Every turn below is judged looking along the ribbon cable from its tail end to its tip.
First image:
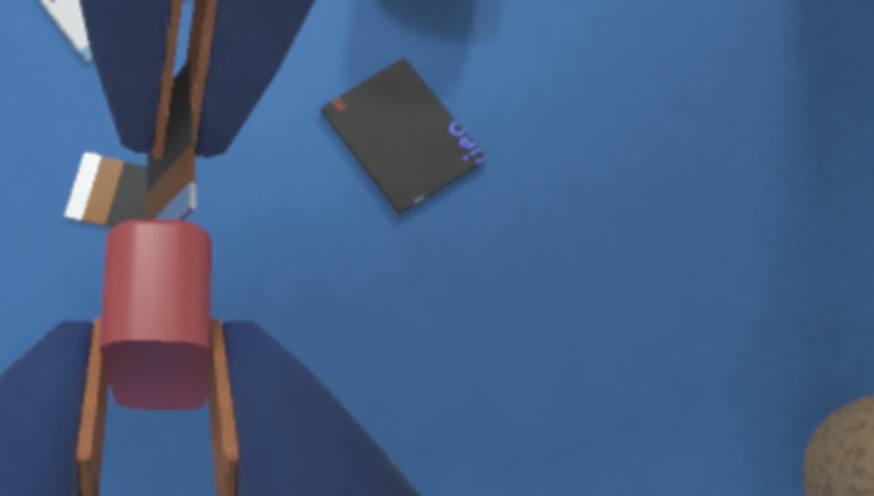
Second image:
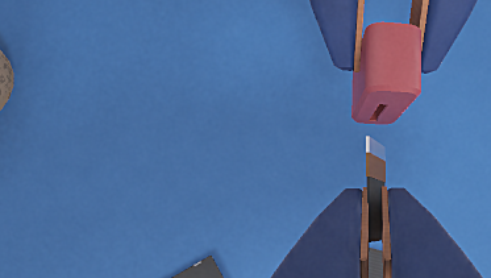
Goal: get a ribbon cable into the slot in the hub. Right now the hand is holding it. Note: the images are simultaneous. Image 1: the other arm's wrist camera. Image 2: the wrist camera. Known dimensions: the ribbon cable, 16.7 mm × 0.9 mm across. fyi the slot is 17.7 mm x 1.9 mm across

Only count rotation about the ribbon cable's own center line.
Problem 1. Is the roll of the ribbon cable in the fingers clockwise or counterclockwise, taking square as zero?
counterclockwise
